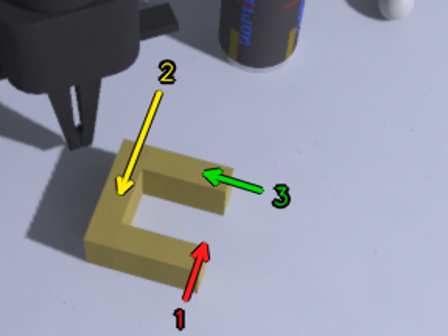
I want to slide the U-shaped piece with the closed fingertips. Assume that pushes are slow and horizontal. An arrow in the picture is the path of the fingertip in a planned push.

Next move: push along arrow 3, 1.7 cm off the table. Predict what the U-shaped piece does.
It slides, and turns counterclockwise by about 20° (seen from above).
